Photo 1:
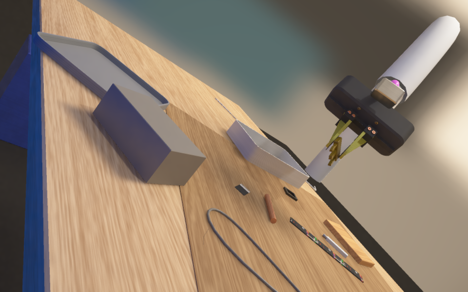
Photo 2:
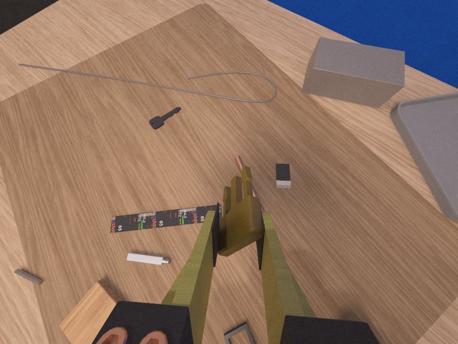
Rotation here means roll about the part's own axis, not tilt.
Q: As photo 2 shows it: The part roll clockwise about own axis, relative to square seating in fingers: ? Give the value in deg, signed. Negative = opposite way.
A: 31.7
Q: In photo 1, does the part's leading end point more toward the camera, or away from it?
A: toward
